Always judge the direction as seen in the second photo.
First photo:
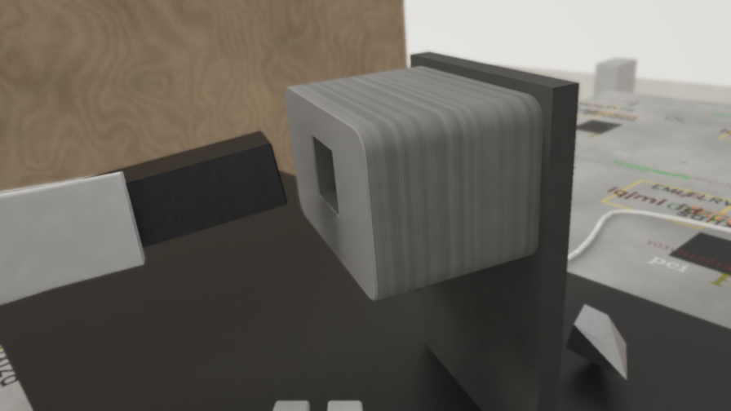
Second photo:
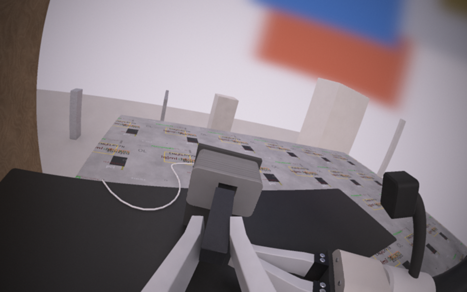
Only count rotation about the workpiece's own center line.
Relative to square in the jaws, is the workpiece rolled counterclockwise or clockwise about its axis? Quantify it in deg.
12° clockwise

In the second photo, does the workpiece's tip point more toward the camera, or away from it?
away

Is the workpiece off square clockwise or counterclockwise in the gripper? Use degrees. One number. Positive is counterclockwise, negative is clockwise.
-12
